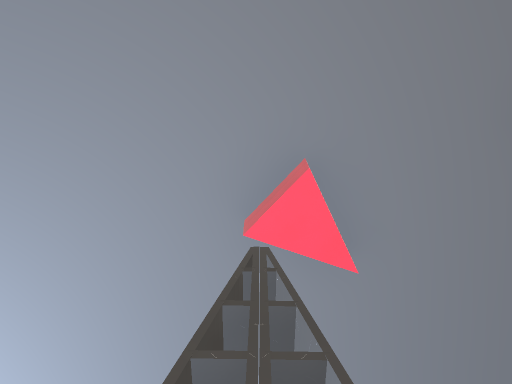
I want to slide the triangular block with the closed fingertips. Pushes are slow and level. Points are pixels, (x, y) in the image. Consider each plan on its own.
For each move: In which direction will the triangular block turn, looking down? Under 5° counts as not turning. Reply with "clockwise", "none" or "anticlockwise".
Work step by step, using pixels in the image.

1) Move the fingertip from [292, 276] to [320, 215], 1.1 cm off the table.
Center of mass: [302, 219]
Looking along the push, its line passes 0.9 cm right of the center of mass.
Pushing on the right turns it counterclockwise.
Answer: anticlockwise

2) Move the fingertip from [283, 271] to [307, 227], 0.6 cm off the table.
Center of mass: [302, 219]
Looking along the push, its line passes 0.7 cm right of the center of mass.
Pushing on the right turns it counterclockwise.
Answer: anticlockwise

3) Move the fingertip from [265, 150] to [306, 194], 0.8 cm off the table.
Center of mass: [302, 219]
Looking along the push, its line passes 1.3 cm left of the center of mass.
Pushing on the left turns it clockwise.
Answer: clockwise
